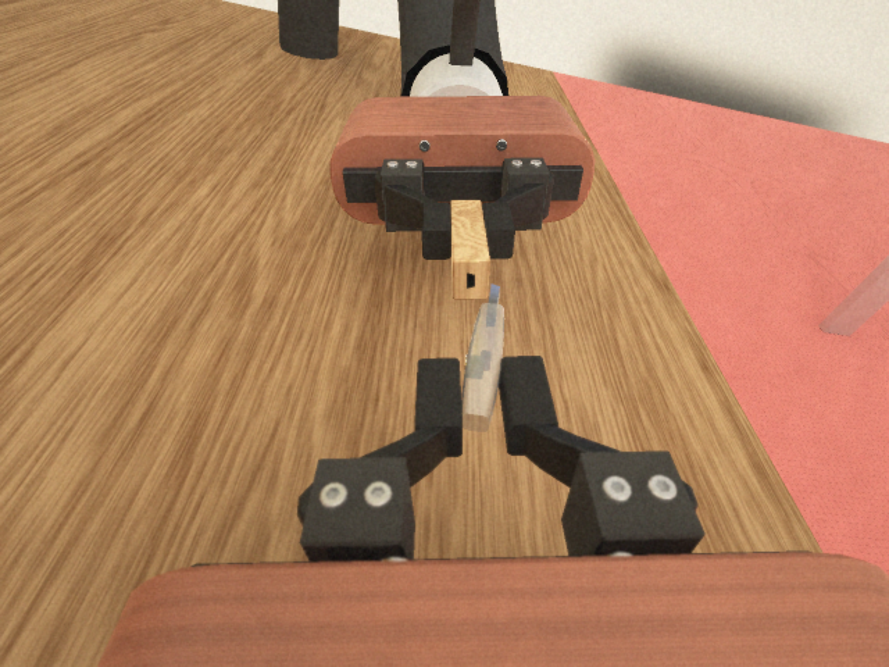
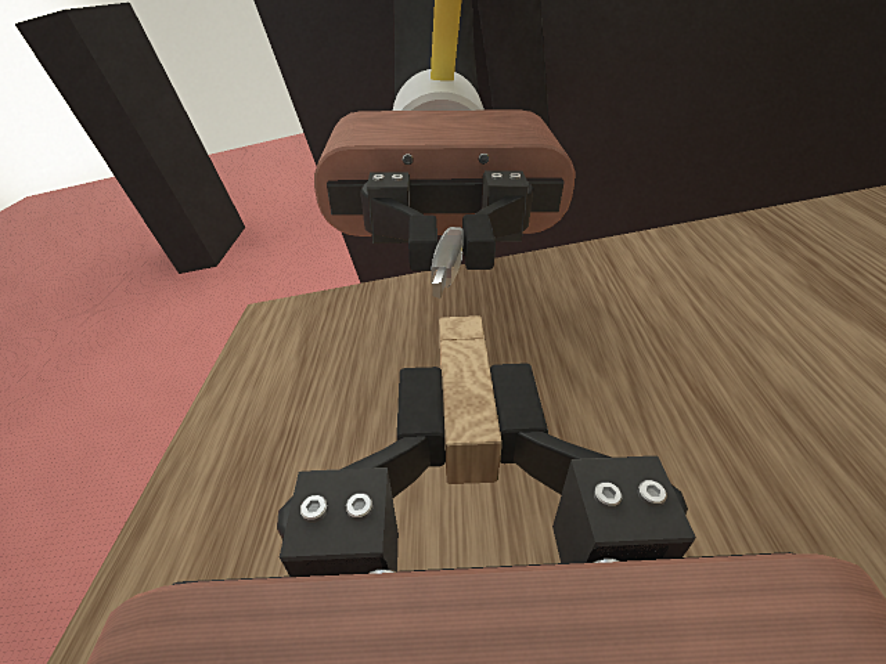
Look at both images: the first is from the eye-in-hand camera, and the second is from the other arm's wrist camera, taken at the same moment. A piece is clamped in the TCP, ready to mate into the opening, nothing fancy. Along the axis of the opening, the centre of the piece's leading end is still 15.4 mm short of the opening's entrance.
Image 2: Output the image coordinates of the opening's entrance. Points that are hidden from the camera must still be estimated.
(459, 336)
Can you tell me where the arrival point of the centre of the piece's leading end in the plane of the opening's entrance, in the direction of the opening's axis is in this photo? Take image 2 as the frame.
(438, 320)
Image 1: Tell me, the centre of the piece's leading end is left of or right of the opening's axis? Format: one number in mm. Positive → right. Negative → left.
7
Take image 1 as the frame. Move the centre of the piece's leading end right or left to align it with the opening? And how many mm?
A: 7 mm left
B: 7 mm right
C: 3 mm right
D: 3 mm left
A
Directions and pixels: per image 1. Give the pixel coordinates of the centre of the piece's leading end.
(495, 291)
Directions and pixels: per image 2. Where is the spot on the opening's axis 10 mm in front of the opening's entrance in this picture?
(457, 316)
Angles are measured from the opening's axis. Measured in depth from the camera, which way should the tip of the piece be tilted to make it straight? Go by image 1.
Away from the camera
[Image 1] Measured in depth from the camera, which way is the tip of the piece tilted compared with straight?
Toward the camera
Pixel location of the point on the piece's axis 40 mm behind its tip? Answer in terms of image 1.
(478, 399)
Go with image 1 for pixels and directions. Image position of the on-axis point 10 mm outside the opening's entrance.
(472, 298)
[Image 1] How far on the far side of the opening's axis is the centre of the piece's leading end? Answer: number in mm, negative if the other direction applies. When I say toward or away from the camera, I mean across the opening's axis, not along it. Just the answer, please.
-6
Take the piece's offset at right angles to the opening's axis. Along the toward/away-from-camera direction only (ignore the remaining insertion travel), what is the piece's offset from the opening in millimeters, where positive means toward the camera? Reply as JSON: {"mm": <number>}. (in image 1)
{"mm": 6}
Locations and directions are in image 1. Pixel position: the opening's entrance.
(470, 280)
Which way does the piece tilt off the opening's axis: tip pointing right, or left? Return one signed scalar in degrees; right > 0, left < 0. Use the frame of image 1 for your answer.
12
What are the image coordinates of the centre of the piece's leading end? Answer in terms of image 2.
(436, 290)
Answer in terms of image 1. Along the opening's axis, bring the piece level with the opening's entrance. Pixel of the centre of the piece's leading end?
(491, 263)
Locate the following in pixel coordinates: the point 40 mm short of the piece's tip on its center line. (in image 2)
(453, 242)
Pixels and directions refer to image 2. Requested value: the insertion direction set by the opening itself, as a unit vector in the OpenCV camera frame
[0.04, 0.65, -0.76]
